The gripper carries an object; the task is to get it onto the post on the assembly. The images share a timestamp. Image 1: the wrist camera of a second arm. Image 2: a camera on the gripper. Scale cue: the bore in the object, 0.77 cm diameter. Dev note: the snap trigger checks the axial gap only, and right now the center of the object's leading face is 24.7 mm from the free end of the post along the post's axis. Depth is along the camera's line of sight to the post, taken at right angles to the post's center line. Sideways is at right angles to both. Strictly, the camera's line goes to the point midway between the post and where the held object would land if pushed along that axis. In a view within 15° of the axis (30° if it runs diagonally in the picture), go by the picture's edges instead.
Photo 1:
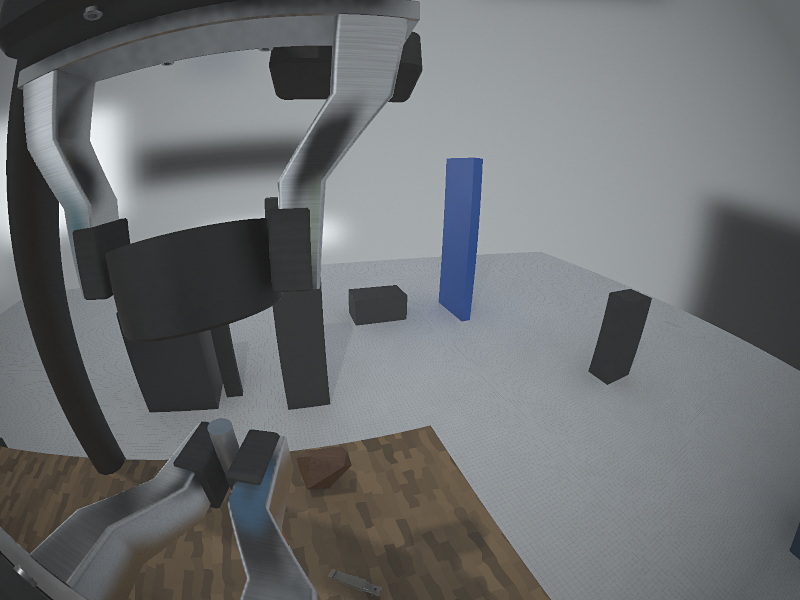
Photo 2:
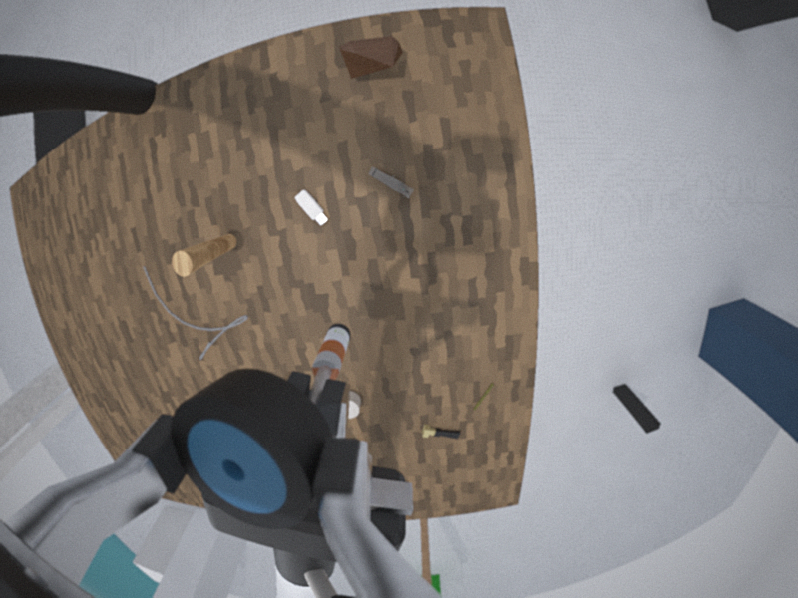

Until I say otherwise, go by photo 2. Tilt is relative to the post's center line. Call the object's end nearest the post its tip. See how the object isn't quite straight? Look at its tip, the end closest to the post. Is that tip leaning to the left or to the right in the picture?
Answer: Right
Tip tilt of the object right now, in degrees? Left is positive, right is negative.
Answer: -11°
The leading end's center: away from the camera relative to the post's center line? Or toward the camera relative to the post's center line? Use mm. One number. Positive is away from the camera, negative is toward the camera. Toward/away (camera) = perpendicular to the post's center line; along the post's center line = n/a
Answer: -13.8
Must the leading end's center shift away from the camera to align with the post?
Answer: yes
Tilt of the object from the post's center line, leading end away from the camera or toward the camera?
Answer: away
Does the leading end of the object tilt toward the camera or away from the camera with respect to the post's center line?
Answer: away
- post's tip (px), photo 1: (219,426)
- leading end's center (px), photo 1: (203,314)
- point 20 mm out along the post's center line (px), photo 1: (200,360)
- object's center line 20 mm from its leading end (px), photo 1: (188,241)
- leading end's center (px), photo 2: (268,433)
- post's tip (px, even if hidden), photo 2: (305,425)
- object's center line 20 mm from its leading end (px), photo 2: (236,467)
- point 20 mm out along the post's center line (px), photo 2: (292,460)
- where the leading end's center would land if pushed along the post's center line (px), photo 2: (288,390)
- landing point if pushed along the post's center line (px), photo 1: (220,388)
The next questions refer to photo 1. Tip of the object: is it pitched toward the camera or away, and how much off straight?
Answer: Toward, 11°
